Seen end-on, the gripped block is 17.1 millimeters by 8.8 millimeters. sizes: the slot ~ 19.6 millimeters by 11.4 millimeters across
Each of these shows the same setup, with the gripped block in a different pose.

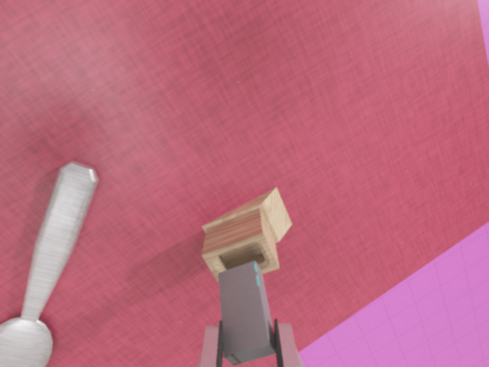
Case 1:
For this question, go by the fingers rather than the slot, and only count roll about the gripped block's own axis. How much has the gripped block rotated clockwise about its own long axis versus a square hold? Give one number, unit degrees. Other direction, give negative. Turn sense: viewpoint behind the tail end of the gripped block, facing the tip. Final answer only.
-20
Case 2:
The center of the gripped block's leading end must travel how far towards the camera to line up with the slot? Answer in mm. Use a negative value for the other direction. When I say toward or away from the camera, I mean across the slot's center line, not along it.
2
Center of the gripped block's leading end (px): (240, 271)

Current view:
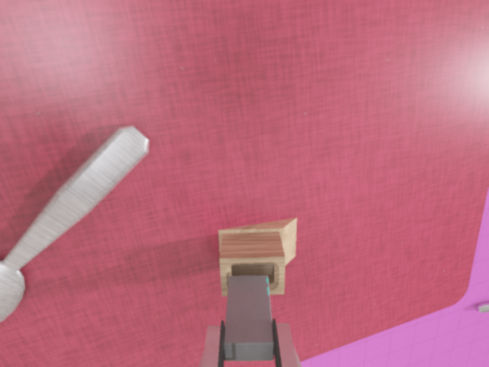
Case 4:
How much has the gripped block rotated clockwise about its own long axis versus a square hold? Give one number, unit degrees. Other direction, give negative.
0
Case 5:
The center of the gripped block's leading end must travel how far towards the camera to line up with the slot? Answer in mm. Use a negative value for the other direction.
2
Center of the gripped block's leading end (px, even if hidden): (248, 282)

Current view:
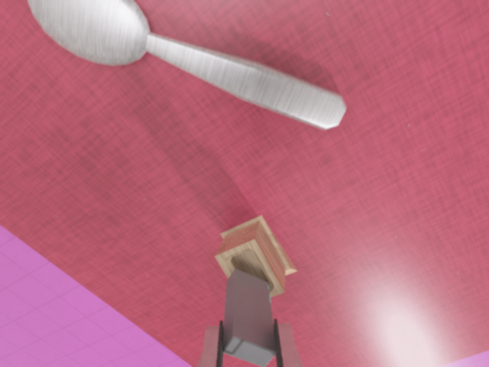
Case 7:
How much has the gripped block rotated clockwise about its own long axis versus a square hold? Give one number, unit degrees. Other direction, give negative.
30
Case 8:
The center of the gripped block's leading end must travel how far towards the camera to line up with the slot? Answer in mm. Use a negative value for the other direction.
3
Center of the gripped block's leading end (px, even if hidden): (247, 281)

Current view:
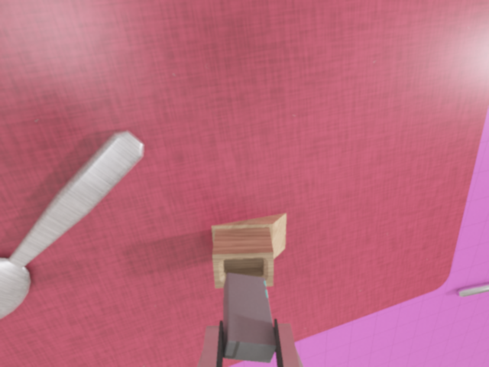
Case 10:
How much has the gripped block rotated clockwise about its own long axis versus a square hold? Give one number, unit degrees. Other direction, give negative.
15
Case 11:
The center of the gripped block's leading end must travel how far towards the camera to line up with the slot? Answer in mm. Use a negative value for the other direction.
-3
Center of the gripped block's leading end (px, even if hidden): (244, 282)

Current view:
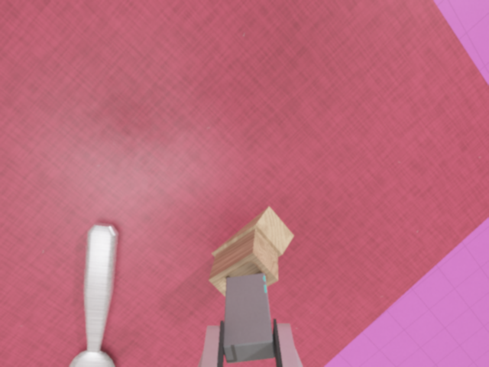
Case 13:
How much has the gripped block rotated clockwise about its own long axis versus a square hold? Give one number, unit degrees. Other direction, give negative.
-6
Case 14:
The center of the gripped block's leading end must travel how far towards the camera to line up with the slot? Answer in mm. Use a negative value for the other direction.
-11
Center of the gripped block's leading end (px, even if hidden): (246, 282)

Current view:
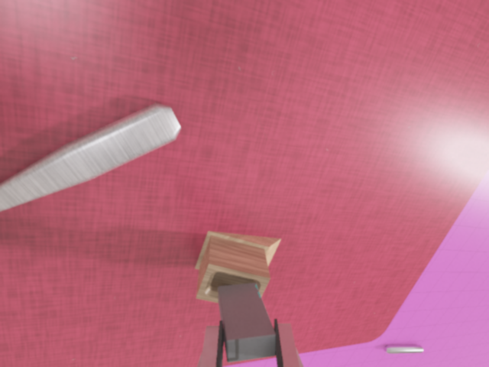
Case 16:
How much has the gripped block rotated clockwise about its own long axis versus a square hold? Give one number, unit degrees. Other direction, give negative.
1
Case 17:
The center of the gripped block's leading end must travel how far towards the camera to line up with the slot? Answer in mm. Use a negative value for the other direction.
1
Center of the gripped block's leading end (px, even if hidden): (237, 292)
